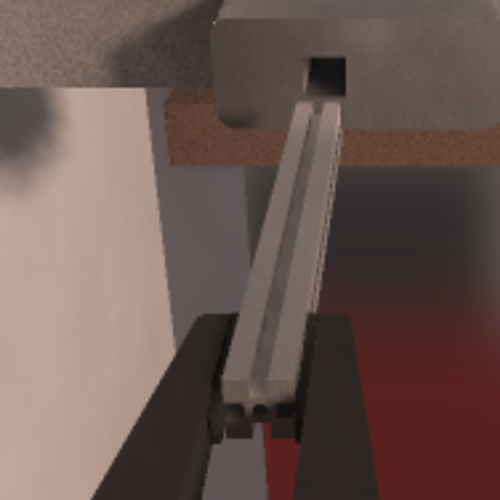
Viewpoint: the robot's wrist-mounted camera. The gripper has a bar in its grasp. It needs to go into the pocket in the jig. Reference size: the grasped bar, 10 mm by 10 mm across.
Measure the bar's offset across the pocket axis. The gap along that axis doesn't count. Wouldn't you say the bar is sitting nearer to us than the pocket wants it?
No
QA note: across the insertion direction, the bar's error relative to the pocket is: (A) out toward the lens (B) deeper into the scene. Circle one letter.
B
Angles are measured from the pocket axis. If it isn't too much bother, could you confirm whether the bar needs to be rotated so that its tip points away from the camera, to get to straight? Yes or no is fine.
No
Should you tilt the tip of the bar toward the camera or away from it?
toward
